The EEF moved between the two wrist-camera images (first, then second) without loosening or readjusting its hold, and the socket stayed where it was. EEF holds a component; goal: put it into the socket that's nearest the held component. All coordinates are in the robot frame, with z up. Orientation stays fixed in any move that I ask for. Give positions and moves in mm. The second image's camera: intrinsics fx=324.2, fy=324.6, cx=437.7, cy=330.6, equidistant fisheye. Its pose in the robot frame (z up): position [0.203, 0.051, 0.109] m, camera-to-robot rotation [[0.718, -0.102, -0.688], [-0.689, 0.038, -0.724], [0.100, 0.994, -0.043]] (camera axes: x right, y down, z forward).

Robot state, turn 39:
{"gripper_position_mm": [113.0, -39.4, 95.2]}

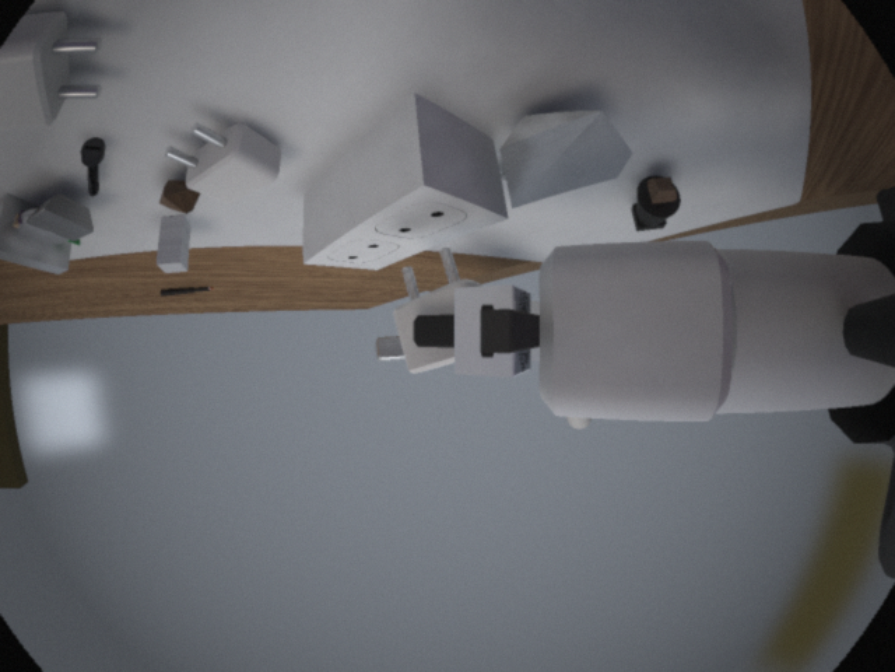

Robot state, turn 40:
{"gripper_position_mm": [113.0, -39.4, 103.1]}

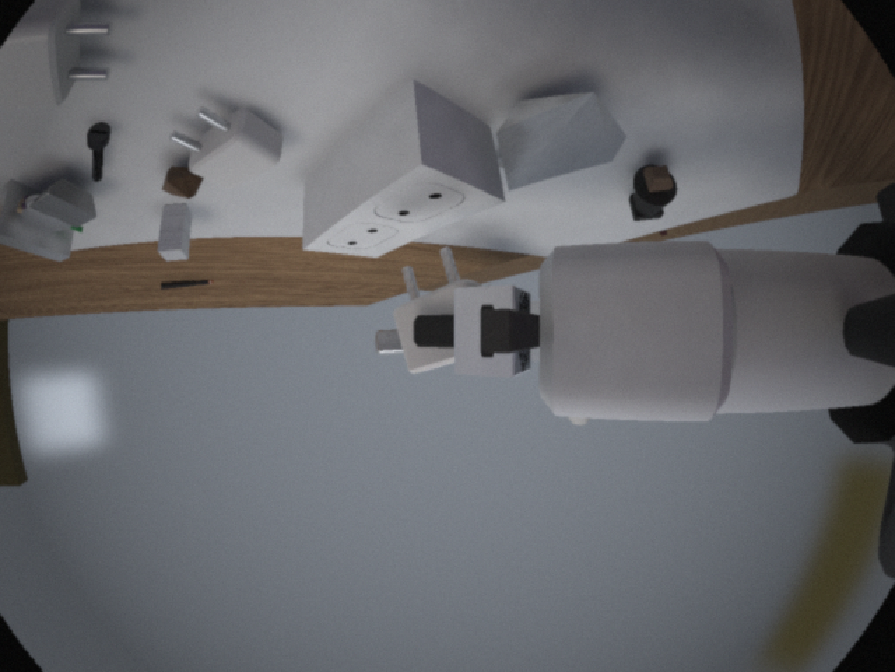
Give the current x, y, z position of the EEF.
[113.0, -39.4, 103.1]
